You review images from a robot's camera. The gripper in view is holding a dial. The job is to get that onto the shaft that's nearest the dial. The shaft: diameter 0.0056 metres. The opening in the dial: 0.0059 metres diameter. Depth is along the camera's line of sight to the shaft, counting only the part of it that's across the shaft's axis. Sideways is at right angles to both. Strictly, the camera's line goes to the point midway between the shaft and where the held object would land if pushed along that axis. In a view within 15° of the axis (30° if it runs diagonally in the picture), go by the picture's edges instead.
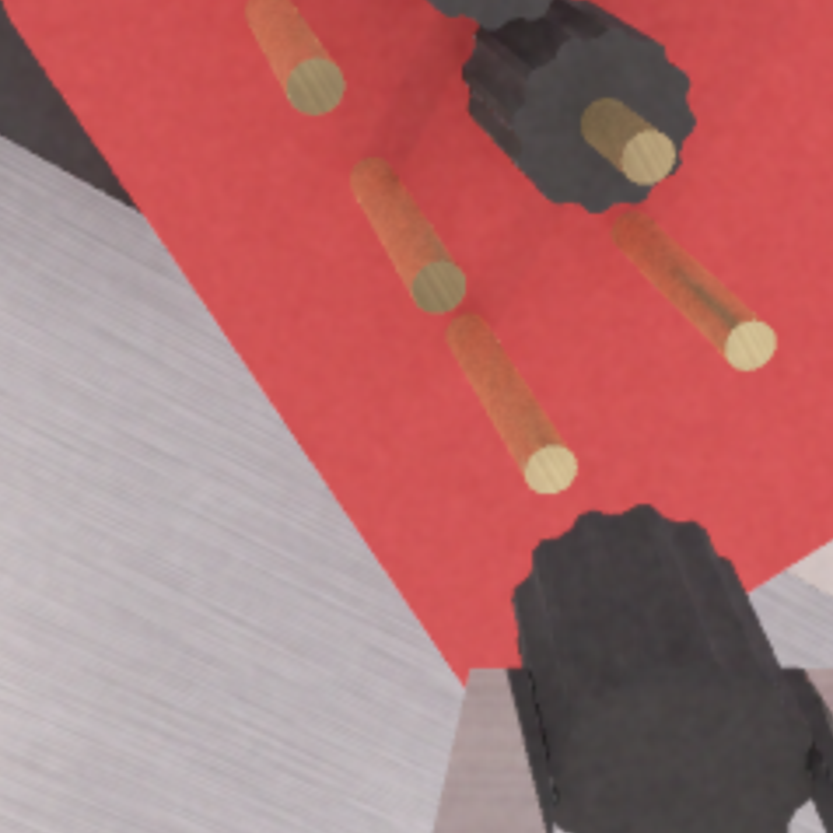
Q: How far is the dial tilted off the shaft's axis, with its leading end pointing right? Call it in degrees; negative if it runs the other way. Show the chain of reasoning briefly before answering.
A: Leading end at (625, 606)
20 mm back along its center line: (675, 758)
If it were straight, that would be at (715, 754)
The difference has a component of 35.8 px left
At about 12.7 px/mm, that's 35.8 / 12.7 = 2.8 mm
Its back end leans asin(2.8 / 20) = 8° that way, so its leading end points right
Answer: 8
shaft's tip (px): (551, 470)
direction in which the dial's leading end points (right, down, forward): [-0.01, -0.25, 0.97]
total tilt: 9°
